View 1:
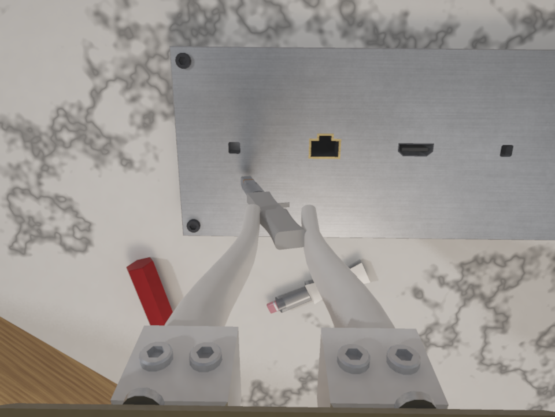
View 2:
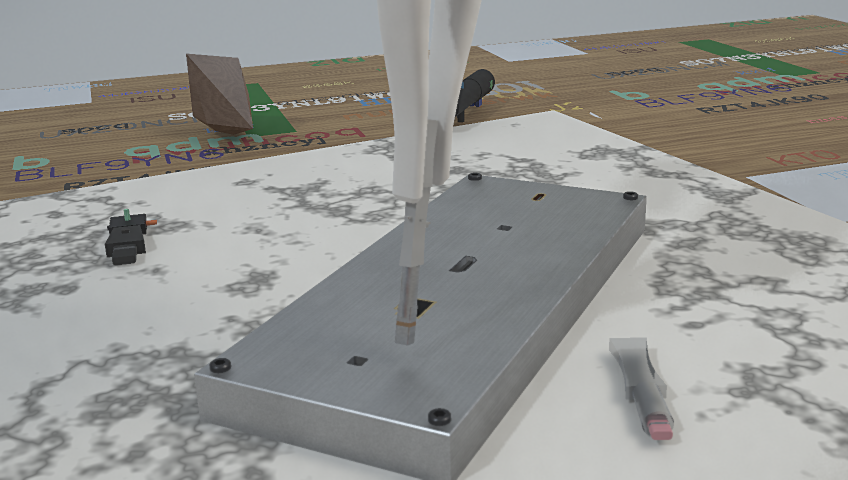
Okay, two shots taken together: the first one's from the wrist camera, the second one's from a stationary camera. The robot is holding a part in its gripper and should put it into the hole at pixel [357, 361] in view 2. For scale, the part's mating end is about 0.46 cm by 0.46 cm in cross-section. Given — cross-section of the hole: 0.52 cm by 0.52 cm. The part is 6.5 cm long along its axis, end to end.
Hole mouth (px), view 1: [234, 147]
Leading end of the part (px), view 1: [246, 181]
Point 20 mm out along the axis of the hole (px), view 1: [228, 157]
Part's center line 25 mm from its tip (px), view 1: [259, 198]
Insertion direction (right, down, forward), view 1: [0.01, -0.33, 0.94]
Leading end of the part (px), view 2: [404, 342]
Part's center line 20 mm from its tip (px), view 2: [410, 275]
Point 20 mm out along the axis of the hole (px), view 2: [353, 299]
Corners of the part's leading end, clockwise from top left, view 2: [393, 342], [400, 340], [414, 343], [407, 345]
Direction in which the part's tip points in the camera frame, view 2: [-0.09, 0.99, 0.13]
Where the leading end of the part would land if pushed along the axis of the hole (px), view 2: [405, 361]
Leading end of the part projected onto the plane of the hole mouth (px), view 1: [247, 177]
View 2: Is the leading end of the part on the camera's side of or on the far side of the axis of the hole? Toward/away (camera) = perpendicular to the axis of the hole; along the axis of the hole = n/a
Camera's side
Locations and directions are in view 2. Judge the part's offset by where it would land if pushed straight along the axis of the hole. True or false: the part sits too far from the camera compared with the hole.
False
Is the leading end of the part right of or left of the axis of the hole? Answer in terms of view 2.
Right
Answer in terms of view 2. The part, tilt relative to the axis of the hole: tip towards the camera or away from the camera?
Towards
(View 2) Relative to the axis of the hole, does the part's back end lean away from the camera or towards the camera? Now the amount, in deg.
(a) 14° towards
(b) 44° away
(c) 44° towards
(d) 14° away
d
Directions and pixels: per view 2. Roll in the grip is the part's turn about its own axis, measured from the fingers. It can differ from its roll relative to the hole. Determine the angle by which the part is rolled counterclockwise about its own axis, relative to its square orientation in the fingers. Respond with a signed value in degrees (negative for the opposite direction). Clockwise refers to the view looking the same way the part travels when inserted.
0
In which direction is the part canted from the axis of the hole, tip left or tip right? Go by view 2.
Left
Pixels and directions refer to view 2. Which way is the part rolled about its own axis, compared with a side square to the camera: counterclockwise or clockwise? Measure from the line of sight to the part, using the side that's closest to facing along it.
Clockwise
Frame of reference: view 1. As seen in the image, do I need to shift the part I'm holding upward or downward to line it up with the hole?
upward
